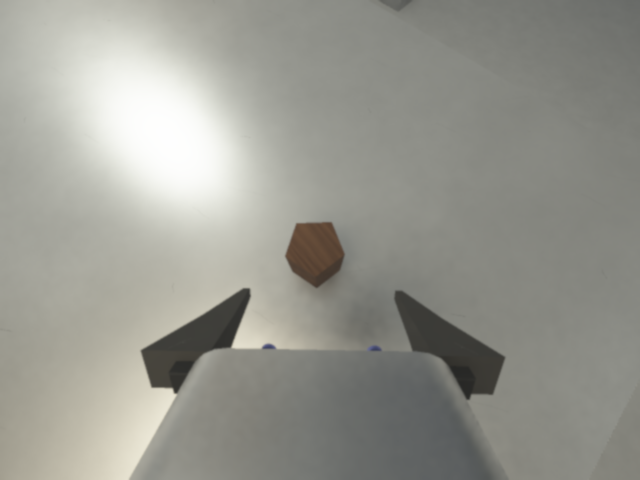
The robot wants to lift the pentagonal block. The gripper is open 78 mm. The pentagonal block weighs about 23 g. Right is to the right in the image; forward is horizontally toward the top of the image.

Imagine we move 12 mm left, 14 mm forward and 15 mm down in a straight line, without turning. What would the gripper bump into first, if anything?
Nothing
